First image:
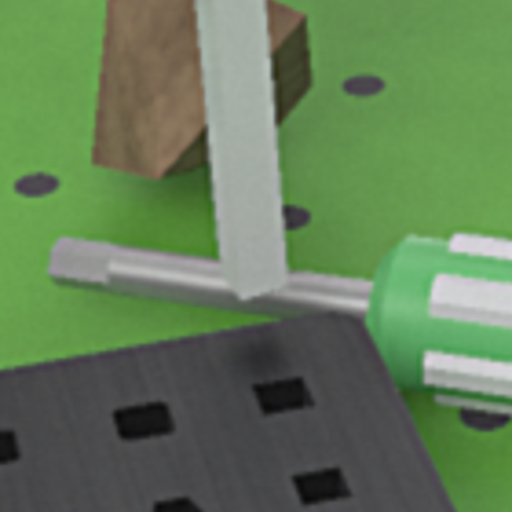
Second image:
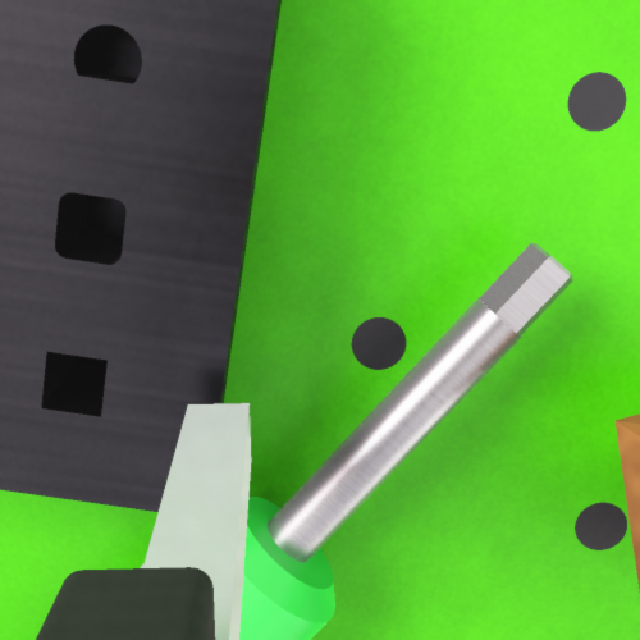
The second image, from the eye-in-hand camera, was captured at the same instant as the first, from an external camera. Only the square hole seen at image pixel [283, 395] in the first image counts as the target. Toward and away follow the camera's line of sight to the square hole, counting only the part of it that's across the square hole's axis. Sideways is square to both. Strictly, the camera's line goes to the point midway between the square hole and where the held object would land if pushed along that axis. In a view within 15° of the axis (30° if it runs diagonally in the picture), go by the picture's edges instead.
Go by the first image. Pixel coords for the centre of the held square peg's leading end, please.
(255, 284)

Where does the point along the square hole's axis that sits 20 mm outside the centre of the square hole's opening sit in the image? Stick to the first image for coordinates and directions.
(276, 273)

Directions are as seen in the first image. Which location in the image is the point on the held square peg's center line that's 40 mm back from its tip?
(232, 31)

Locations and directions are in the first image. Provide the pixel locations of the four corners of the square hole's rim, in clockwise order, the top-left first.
(250, 385), (302, 375), (316, 406), (263, 416)

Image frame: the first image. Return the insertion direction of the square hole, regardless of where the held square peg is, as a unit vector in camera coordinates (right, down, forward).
[0.06, 0.82, 0.57]

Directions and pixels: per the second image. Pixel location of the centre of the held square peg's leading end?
(220, 431)

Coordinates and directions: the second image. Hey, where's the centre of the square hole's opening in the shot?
(74, 384)

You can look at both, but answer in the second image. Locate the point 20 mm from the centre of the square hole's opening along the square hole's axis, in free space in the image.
(30, 449)

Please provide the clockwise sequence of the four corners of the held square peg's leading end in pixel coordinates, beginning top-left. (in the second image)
(192, 407), (245, 405), (247, 455), (194, 456)

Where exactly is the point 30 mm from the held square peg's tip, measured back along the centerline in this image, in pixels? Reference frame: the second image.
(199, 559)

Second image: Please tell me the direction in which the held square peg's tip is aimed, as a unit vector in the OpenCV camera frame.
[0.00, -0.22, 0.98]

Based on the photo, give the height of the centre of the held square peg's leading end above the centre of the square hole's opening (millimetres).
6 mm

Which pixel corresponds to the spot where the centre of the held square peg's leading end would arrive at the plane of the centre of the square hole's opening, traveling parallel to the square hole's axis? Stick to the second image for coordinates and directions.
(223, 412)

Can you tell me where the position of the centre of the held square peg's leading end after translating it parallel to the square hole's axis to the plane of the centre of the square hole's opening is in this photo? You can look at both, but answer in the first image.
(257, 320)

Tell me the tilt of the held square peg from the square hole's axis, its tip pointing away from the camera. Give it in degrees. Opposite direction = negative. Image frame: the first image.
-0.4

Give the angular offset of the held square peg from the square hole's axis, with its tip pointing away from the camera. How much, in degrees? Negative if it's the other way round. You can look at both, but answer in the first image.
-0.4

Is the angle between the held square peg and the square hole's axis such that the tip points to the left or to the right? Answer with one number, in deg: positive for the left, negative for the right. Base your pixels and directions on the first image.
-1.2

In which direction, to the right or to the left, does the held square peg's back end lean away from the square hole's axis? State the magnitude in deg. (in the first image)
left, 1.2°

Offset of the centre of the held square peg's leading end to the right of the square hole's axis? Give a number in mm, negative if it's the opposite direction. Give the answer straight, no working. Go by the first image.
-3

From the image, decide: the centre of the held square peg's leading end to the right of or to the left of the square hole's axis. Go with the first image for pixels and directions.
left

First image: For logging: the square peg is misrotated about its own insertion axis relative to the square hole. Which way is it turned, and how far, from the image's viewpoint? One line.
counterclockwise 9.9 degrees

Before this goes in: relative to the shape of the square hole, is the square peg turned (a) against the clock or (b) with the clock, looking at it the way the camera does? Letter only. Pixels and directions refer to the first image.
a

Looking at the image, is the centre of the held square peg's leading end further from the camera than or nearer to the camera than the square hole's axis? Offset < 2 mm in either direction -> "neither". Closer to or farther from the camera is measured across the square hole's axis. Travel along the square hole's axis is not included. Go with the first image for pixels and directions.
further

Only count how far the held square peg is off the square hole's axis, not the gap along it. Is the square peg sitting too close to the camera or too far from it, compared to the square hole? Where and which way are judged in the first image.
Too far
